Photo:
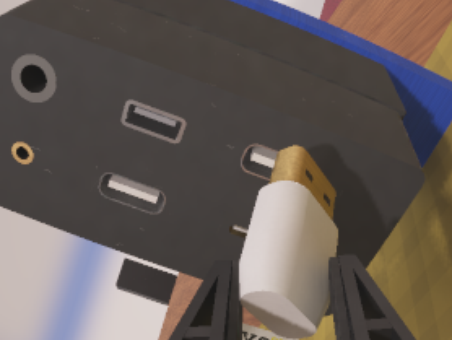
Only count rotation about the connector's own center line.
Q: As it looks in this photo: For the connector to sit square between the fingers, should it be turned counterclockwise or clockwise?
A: clockwise
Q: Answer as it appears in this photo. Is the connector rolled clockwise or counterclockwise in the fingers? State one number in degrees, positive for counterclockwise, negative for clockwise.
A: 31
